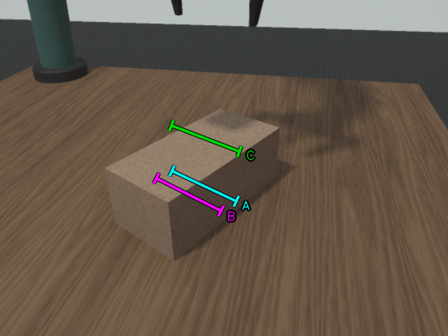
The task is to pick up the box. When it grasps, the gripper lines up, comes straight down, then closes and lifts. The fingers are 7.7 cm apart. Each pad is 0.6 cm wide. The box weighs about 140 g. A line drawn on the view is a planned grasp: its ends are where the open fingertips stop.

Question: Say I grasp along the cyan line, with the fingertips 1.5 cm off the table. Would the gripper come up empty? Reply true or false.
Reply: false
